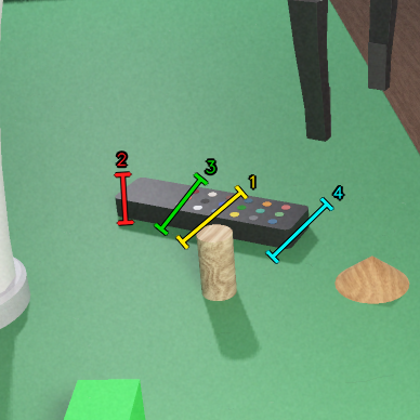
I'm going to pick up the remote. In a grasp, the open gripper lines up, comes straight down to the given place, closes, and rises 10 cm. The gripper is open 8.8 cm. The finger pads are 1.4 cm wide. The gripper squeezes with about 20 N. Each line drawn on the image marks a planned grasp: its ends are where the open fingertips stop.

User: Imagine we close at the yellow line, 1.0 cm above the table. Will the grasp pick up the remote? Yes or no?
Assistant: Yes
